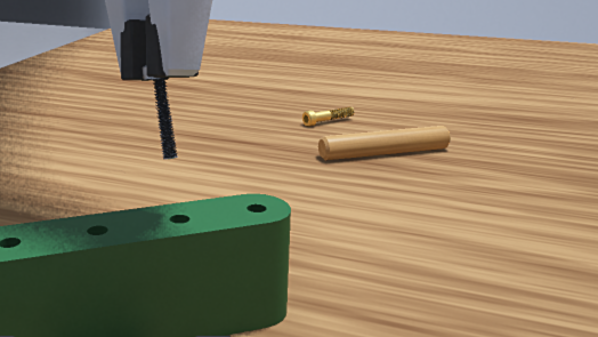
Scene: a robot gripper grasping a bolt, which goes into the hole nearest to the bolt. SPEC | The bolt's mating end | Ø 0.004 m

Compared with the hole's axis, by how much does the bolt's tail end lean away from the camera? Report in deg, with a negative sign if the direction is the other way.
13
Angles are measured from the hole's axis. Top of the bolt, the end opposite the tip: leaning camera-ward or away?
Away
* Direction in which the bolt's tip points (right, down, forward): [0.14, 0.99, 0.06]
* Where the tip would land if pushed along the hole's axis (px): [171, 213]
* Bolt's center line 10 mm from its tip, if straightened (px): [170, 120]
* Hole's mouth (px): [179, 219]
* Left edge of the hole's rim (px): [169, 219]
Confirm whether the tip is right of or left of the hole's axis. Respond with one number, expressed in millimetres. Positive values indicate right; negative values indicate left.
-2.2
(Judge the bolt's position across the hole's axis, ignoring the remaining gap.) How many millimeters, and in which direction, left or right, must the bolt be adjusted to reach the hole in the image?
2.2 mm, right
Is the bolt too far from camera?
Yes
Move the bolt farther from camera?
No
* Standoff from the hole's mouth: 15.3 mm
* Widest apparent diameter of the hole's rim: 20 px
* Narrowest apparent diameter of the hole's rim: 9 px
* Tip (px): [170, 158]
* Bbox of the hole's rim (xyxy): [169, 214, 189, 223]
